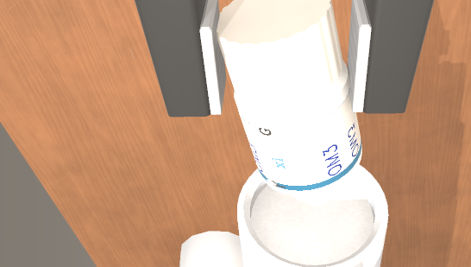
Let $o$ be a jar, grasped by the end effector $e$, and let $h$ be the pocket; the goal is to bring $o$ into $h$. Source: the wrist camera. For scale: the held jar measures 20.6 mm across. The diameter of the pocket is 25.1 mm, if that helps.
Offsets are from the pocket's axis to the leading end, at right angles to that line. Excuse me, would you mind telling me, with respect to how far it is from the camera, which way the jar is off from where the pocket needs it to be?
Too far from the camera
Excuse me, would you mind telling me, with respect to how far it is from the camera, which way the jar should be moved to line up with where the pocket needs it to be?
Nearer the camera
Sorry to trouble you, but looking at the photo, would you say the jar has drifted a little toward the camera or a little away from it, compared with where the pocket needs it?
away
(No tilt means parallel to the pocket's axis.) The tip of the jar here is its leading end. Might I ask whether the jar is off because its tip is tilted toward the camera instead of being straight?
Yes
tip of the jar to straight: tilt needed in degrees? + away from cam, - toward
+3°
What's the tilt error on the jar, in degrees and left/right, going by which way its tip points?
12° right
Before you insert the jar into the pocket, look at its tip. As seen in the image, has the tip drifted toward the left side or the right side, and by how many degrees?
The right side, 12 degrees
